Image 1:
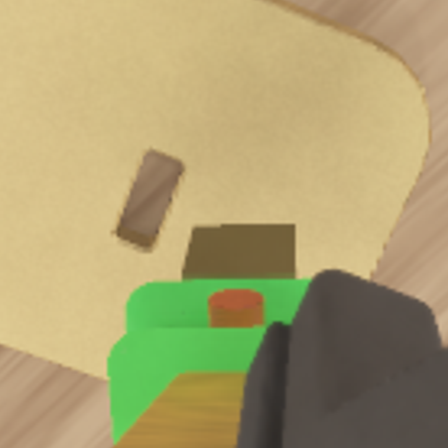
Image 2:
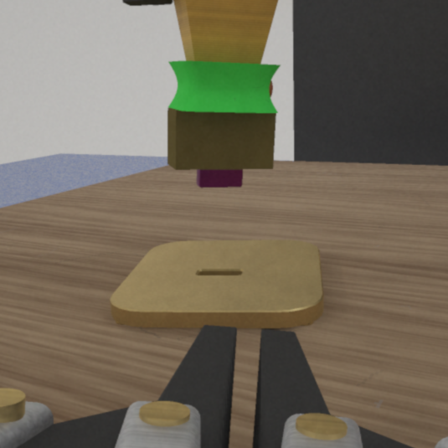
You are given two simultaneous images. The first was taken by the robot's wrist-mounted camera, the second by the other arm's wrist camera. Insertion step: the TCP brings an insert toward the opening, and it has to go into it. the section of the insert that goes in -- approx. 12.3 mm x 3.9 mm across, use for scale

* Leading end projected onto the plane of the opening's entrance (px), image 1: x=260, y=221
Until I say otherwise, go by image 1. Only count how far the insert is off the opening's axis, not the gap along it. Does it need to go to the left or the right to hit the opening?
left
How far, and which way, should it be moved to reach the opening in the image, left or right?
15.5 mm left
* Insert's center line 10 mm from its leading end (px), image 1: x=246, y=356
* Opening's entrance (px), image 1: x=148, y=202
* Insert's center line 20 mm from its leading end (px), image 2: x=221, y=111
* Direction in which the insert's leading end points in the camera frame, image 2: [-0.04, 0.95, 0.30]
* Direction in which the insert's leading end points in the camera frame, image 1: [-0.05, -0.36, 0.93]
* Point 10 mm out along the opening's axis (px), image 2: x=218, y=241
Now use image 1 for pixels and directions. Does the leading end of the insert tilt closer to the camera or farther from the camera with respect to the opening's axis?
Farther
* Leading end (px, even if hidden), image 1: x=249, y=320
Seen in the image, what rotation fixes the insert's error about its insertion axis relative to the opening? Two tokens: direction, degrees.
clockwise 23.1
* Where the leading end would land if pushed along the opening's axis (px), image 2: x=224, y=288
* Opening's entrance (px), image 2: x=219, y=272
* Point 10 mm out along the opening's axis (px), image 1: x=139, y=230
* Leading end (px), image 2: x=219, y=186
